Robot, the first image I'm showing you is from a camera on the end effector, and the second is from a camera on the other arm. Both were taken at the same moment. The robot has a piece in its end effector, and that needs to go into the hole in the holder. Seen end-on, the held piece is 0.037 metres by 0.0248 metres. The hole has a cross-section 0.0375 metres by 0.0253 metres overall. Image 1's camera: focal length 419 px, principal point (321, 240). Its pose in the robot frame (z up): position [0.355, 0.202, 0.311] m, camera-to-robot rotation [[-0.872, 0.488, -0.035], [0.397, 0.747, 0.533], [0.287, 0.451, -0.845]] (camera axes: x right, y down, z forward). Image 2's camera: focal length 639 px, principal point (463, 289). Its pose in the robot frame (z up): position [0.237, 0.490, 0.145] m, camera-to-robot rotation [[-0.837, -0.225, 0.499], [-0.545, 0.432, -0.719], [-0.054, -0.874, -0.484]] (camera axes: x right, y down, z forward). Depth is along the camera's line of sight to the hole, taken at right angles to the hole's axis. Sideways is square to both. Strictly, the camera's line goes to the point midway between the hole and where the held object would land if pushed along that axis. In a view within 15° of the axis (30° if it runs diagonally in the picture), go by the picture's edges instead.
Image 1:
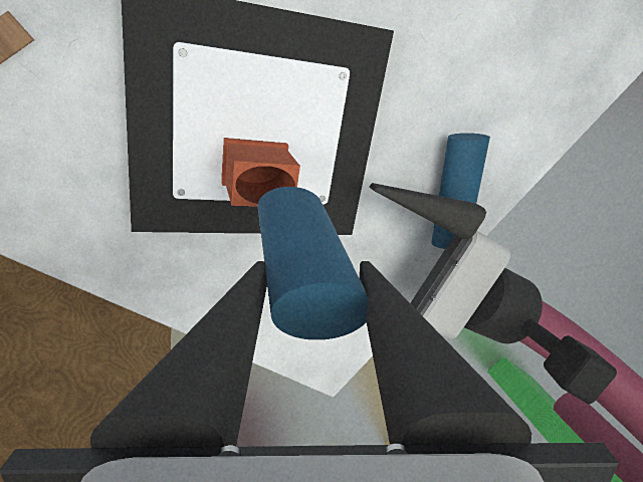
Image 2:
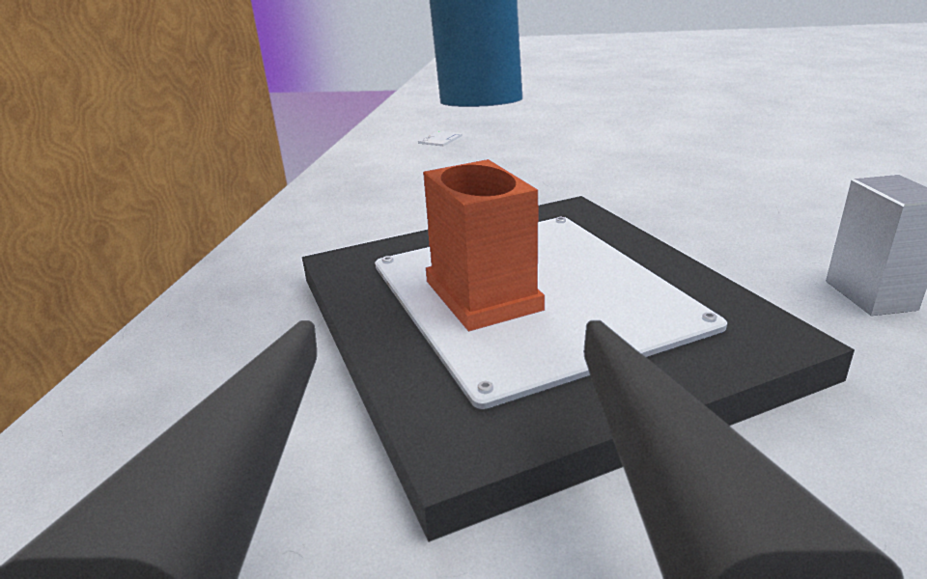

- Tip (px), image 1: (290, 207)
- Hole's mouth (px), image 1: (266, 185)
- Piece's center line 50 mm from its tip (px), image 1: (303, 248)
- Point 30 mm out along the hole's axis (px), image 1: (275, 203)
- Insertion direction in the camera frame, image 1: [-0.29, -0.45, 0.85]
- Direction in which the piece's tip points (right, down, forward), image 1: [-0.18, -0.45, 0.88]
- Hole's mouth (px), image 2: (477, 179)
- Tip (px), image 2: (480, 100)
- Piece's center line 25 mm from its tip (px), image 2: (473, 19)
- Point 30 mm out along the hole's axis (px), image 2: (473, 96)
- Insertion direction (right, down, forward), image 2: [0.05, 0.87, 0.48]
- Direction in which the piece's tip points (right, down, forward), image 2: [0.10, 0.92, 0.39]
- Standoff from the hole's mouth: 30.5 mm
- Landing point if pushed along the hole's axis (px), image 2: (483, 187)
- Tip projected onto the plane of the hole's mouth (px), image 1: (279, 188)

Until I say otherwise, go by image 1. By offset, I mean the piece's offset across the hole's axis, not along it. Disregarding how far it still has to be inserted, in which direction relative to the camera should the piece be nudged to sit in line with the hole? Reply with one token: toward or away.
toward

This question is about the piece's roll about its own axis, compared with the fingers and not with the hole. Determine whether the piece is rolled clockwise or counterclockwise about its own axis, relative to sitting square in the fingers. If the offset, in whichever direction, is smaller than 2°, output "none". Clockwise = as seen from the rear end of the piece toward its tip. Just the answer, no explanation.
Clockwise

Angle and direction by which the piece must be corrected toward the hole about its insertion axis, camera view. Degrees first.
2° clockwise

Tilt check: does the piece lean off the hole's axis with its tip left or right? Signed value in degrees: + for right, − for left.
+5

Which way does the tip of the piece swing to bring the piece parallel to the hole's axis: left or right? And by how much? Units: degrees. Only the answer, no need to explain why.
Left, 5°

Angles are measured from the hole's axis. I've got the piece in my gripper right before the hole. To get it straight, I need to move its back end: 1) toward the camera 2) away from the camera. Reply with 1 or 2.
2

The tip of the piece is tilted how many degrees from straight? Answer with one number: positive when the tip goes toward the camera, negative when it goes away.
-4°
